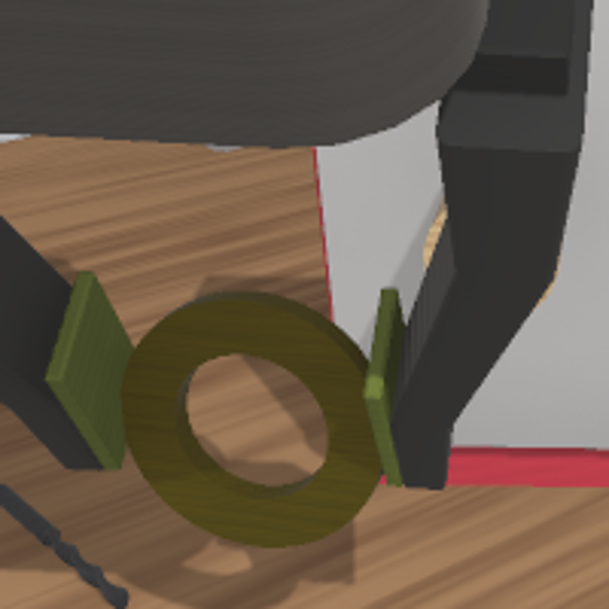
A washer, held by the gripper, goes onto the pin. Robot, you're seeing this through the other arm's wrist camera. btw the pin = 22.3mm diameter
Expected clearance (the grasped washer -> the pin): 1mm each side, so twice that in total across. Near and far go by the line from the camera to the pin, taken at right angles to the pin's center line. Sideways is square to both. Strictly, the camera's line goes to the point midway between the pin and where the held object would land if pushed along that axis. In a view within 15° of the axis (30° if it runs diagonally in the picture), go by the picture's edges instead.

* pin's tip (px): x=491, y=260
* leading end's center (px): x=262, y=416
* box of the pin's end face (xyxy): [423, 196, 558, 321]
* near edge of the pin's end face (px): x=517, y=201
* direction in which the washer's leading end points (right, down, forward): [0.13, -0.39, 0.91]
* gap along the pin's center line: 22.1 mm
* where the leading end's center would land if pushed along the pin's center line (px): x=295, y=352

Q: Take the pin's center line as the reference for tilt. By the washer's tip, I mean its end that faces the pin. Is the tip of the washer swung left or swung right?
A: It's swung right.

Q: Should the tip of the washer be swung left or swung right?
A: It should be swung left.

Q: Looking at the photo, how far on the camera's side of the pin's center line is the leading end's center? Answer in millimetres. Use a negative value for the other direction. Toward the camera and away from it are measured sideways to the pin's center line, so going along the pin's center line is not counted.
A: -30.1

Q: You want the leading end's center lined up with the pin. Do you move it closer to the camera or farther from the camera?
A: closer

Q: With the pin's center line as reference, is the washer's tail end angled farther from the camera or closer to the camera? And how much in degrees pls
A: 2° closer
